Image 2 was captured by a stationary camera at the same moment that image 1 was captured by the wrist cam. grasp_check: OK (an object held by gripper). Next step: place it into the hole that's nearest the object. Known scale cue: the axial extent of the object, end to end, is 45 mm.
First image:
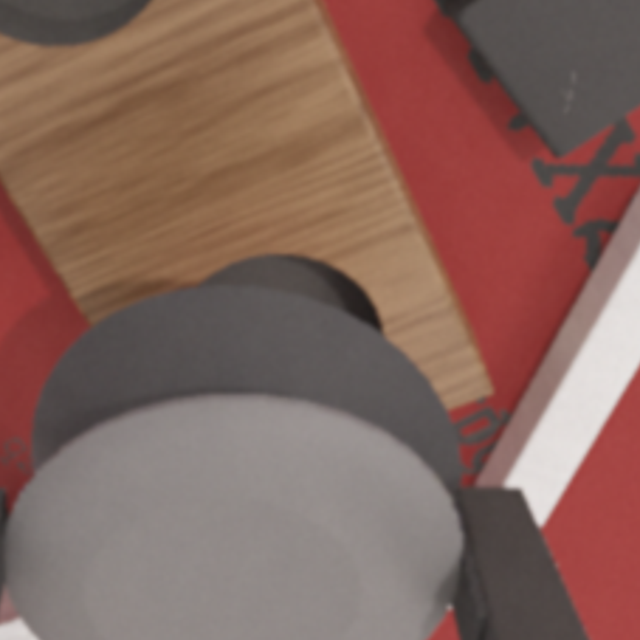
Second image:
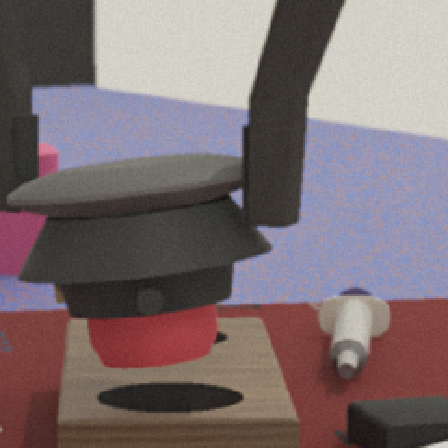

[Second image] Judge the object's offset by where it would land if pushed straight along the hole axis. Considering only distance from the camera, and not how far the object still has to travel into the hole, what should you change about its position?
Move it closer to the camera
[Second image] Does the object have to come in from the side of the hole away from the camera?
Yes
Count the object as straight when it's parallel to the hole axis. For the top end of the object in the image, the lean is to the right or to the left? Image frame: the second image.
left
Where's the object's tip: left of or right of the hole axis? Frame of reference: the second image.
Left
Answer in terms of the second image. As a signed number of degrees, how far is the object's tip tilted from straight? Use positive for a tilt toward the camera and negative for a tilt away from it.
+3°
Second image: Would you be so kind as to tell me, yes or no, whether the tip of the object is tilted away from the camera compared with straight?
No
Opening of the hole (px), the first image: (277, 347)
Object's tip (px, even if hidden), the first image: (258, 378)
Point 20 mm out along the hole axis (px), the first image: (283, 424)
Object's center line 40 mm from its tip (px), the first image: (225, 566)
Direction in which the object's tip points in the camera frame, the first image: [0.12, -0.46, 0.88]
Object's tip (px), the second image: (156, 358)
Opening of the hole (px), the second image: (169, 397)
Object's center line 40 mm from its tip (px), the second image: (135, 183)
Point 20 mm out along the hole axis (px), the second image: (169, 310)
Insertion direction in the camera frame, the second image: [0.01, 0.99, 0.16]
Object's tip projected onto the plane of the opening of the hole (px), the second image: (157, 395)
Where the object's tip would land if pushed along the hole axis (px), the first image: (257, 346)
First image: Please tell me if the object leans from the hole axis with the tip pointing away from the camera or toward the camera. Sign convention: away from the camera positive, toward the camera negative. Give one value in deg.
0
